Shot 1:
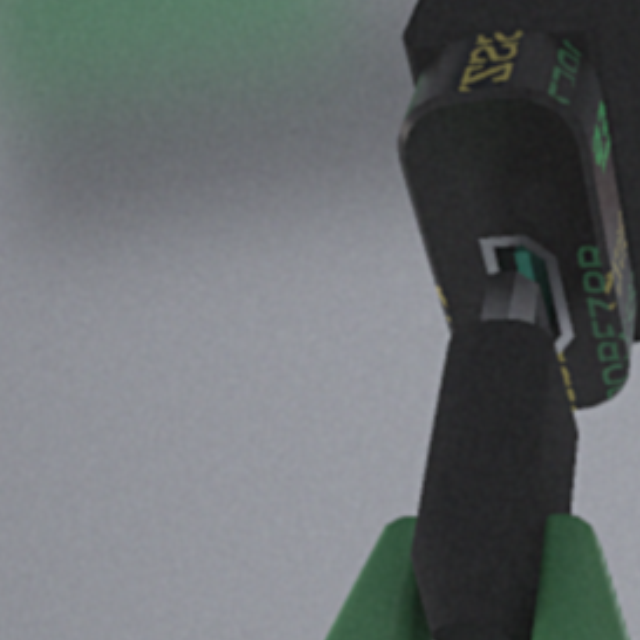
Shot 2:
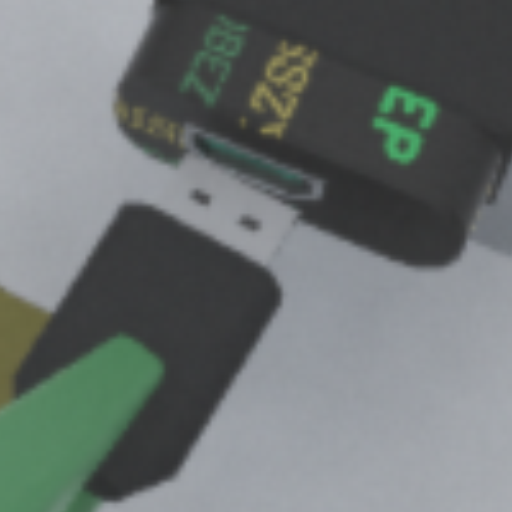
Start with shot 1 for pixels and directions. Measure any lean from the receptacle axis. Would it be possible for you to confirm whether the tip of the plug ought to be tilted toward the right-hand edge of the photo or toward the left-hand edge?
It ought to be tilted toward the right-hand edge.
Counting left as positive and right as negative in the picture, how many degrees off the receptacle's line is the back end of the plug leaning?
-2°
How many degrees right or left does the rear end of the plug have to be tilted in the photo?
2° left.
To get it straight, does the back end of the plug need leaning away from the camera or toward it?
Toward the camera
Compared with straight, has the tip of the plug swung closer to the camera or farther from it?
closer
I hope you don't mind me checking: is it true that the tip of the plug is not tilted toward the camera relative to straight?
No
